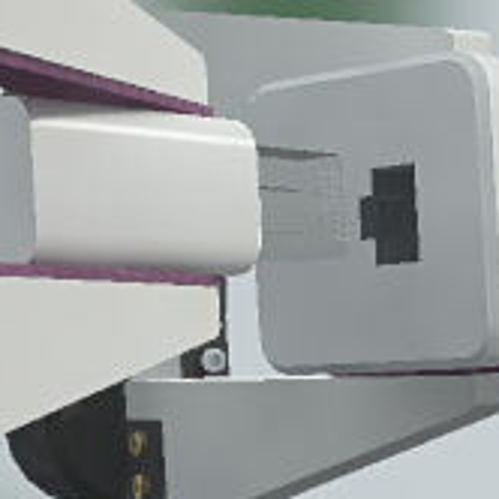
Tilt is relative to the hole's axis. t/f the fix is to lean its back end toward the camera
true
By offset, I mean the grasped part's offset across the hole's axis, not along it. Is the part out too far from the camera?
No
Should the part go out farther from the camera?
Yes
